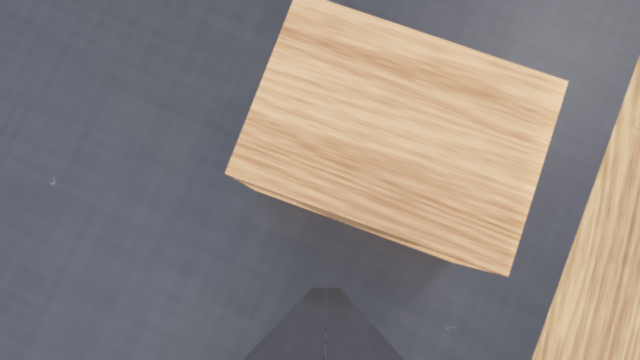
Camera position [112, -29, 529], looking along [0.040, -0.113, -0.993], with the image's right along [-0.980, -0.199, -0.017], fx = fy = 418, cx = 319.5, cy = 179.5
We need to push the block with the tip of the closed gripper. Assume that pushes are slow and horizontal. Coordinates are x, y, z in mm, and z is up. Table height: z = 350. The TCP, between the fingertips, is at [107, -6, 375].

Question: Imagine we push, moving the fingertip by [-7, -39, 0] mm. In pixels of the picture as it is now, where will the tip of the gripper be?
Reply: [365, 193]

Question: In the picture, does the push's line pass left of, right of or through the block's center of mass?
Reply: Through it

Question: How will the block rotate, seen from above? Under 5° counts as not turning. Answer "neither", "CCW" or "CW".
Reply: neither

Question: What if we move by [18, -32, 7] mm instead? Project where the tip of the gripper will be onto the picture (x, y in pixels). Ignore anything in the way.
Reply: [292, 196]

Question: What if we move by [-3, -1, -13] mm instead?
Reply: [334, 289]

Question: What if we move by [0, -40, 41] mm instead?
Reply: [354, 173]

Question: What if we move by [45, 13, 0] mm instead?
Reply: [197, 307]

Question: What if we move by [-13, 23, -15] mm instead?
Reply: [347, 356]

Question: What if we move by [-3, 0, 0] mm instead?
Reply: [333, 298]
